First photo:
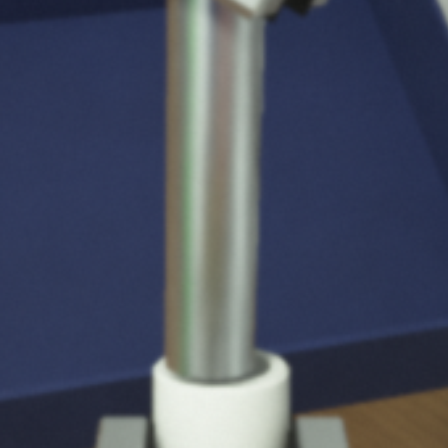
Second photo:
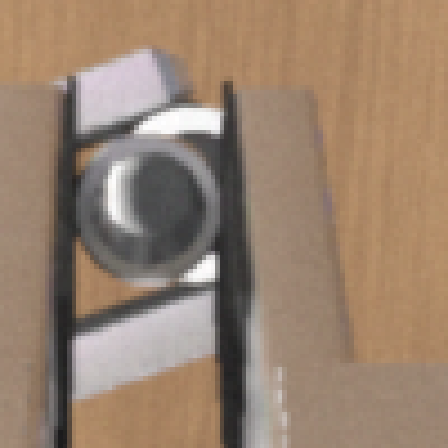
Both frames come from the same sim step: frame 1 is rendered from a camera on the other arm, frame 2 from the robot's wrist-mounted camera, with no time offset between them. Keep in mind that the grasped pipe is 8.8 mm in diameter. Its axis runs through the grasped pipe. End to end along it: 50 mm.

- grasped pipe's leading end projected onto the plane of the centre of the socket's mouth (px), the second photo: (149, 194)
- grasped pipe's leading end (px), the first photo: (209, 365)
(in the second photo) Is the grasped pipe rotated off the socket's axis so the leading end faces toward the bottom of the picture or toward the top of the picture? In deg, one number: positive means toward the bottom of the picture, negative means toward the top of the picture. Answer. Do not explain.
-1
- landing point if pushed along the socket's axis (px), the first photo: (209, 377)
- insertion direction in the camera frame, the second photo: [0.03, 0.03, 1.00]
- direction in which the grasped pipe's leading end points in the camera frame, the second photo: [0.00, 0.02, 1.00]
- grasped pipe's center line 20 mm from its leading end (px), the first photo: (213, 162)
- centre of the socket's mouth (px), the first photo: (221, 366)
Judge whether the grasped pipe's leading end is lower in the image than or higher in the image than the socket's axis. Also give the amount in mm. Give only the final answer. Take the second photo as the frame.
0 mm
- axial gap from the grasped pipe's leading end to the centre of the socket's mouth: 1 mm
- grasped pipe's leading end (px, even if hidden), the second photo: (149, 194)
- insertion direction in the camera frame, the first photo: [0.00, 0.93, 0.38]
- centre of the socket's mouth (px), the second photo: (196, 194)
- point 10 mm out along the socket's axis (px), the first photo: (221, 270)
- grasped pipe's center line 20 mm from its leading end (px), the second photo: (149, 198)
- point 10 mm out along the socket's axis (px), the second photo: (194, 194)
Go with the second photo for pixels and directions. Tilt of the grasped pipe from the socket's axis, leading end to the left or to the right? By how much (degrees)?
2° left
